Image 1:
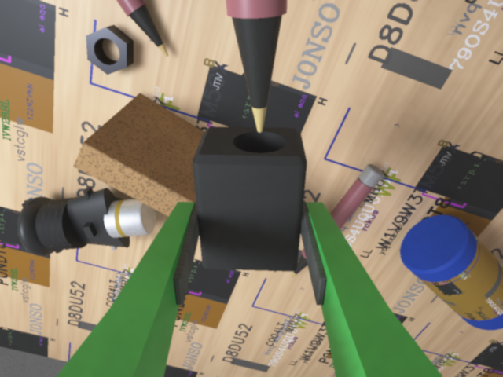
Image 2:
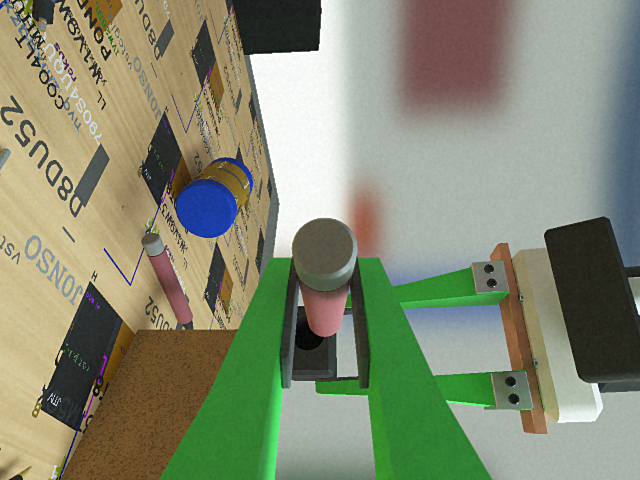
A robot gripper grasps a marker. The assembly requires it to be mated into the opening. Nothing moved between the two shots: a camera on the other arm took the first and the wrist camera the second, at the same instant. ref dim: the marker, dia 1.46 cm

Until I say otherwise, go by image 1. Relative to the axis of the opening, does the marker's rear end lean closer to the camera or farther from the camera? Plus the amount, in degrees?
4.1 deg closer
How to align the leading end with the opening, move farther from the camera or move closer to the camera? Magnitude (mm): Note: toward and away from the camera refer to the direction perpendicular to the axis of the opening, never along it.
9.4 mm farther
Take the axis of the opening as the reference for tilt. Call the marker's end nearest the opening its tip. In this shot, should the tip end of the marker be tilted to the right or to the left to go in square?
It should be tilted to the left.
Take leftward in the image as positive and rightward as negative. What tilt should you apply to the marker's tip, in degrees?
2.2°
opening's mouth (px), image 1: (259,141)
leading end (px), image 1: (260,131)
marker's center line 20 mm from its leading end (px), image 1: (258,61)
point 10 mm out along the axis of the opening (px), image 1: (260,112)
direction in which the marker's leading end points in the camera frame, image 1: [0.04, 0.82, 0.57]
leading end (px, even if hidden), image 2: (324,329)
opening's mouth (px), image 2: (307,332)
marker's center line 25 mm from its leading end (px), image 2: (324,321)
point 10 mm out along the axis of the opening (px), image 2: (305,329)
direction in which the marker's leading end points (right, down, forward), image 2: [0.01, 0.33, 0.94]
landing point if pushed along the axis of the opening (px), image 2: (325,332)
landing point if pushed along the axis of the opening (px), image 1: (259,153)
